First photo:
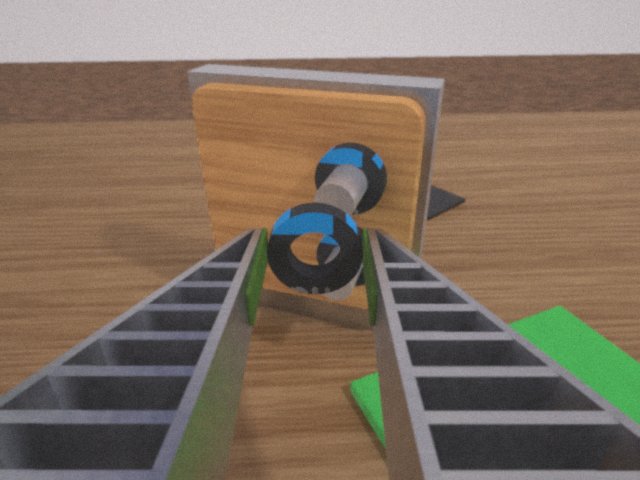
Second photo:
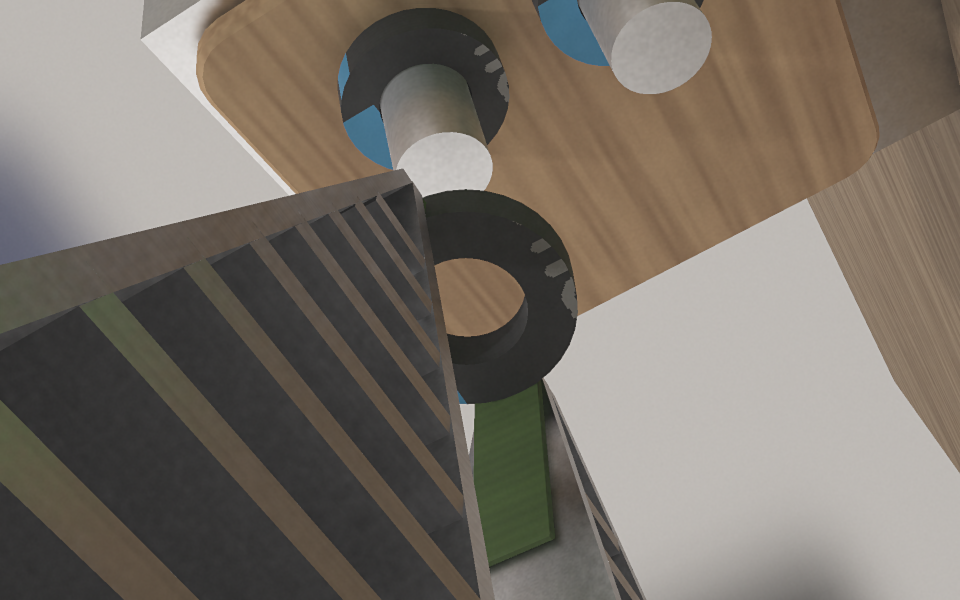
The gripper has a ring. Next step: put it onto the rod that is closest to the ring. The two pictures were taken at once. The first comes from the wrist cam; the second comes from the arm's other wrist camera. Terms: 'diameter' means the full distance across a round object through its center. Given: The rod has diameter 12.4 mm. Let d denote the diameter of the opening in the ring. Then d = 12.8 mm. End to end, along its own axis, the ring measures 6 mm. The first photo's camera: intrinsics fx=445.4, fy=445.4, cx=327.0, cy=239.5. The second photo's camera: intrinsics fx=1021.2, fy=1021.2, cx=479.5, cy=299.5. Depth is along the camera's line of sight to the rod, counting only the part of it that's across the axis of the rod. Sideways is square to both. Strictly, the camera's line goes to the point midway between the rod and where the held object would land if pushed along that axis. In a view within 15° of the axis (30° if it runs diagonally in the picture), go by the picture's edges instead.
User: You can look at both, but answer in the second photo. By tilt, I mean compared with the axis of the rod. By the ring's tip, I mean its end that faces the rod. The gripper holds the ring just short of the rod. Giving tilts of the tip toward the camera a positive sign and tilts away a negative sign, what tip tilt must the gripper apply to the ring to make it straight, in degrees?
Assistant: +17°
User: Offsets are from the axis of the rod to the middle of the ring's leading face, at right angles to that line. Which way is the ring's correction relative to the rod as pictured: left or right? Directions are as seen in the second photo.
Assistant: Right
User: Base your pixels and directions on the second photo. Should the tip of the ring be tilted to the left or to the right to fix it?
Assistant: The tip should be tilted to the left.
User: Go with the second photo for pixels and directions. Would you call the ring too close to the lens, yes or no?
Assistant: Yes
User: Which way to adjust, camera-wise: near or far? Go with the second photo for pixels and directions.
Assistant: Far.
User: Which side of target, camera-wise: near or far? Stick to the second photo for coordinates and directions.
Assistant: Near.
